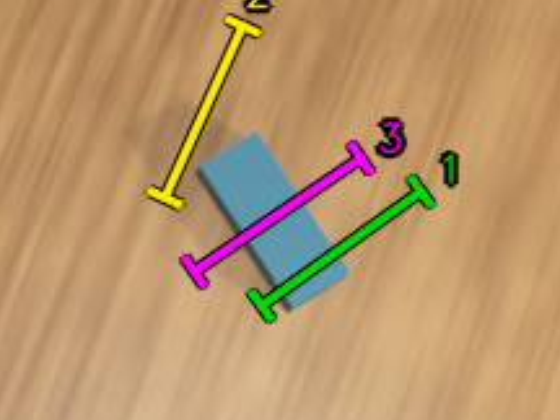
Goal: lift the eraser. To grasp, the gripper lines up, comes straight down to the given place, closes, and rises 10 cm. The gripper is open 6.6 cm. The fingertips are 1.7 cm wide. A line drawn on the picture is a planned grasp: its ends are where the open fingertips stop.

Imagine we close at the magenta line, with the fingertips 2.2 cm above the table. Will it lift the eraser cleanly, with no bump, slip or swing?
No
